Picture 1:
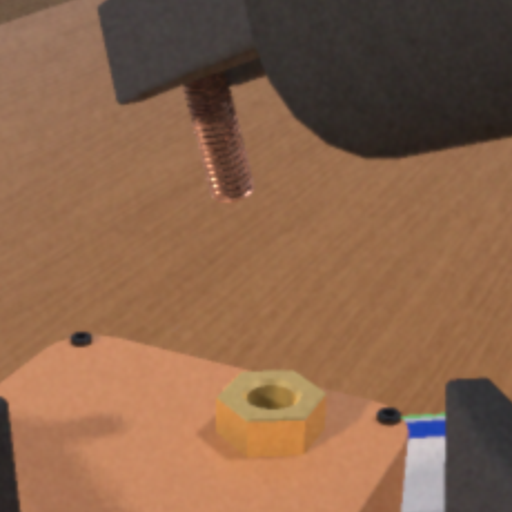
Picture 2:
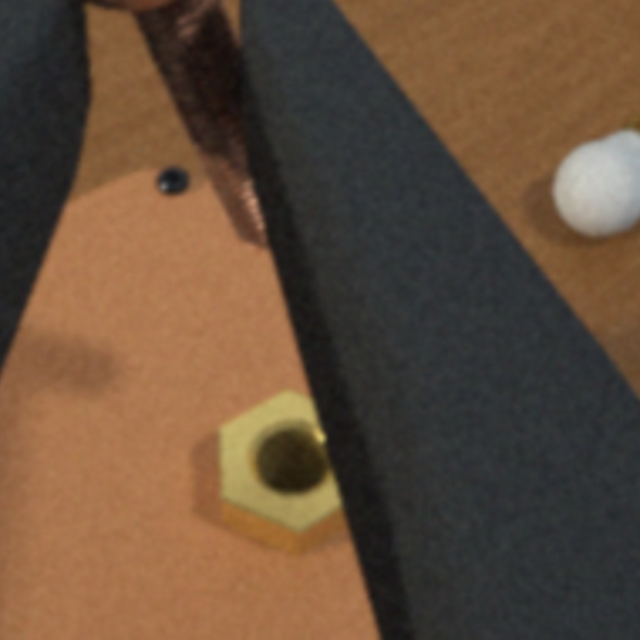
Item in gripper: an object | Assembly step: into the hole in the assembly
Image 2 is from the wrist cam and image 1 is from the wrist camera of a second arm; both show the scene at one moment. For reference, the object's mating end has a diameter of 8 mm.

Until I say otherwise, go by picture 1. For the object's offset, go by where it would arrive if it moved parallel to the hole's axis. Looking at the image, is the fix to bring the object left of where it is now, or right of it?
The fix is to bring it right.
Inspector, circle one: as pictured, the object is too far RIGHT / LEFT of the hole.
Left
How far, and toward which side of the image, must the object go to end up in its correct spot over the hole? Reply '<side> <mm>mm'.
right 7mm
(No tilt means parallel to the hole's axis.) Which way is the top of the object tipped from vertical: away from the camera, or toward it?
toward
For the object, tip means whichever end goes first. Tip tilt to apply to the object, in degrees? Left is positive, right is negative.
+13°
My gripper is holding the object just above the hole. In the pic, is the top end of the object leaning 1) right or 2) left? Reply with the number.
2
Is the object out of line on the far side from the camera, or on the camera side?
On the far side from the camera, 7 mm.
